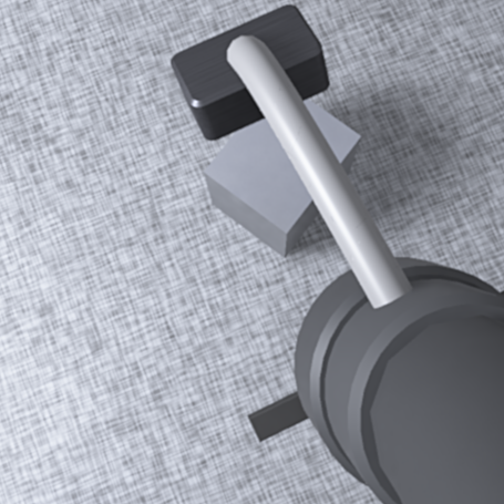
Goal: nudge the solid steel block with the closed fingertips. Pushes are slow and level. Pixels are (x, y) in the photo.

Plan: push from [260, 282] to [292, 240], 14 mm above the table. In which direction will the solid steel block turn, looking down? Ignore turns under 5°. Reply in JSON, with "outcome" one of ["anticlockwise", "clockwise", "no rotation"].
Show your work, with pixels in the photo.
In the photo, it goes mostly up.
The center of mass is at [281, 172]. Projected to the push's height, it's at [281, 183].
The push's line passes right of the center of mass.
Pushing up, right of the center of mass, turns it counterclockwise.
Answer: {"outcome": "anticlockwise"}
